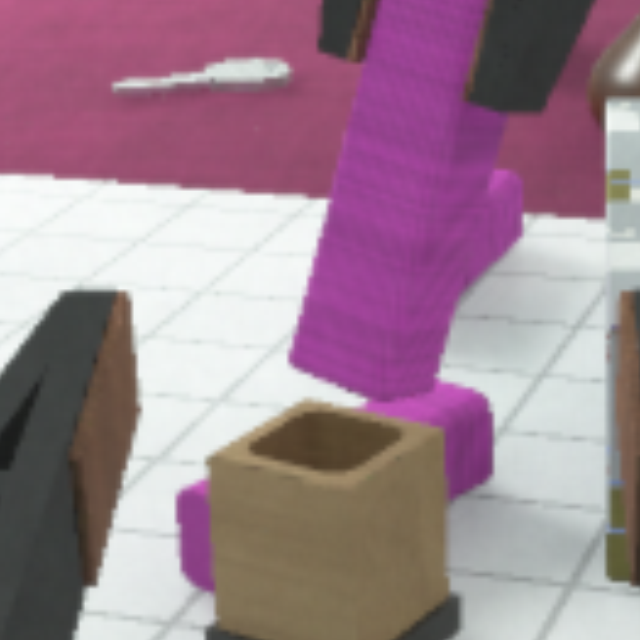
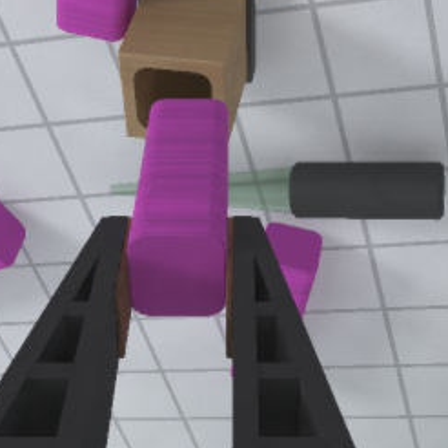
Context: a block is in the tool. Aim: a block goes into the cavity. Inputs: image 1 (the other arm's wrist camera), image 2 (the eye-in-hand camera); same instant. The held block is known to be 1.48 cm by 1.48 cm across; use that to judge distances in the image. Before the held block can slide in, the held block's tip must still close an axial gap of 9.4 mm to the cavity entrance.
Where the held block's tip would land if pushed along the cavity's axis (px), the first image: [363, 448]
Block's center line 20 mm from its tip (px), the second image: [185, 183]
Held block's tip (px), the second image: [190, 134]
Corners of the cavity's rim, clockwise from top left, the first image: [236, 451], [310, 407], [414, 430], [343, 477]
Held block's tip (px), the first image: [360, 377]
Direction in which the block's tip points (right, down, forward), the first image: [-0.26, 0.94, 0.20]
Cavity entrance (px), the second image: [173, 102]
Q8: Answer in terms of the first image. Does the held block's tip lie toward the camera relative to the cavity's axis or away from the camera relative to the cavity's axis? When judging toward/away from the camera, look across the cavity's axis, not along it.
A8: Toward
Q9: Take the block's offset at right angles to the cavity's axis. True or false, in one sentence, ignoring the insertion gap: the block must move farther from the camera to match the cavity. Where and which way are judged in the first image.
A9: True, it must move farther from the camera.
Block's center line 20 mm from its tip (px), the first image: [401, 221]
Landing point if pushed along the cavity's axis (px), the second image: [199, 104]
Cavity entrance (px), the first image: [326, 440]
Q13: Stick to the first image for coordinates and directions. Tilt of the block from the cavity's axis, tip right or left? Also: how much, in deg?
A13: Left, 16 degrees
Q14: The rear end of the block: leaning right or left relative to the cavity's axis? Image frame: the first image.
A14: Right
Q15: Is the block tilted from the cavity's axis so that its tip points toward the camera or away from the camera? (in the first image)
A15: Toward
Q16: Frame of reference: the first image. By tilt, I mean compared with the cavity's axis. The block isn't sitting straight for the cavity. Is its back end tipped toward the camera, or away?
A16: Away
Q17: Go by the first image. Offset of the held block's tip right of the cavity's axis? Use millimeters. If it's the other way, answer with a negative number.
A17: 4.4
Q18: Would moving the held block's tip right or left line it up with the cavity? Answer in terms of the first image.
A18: Left
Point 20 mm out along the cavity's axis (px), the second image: [150, 168]
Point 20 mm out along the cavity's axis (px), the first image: [319, 289]
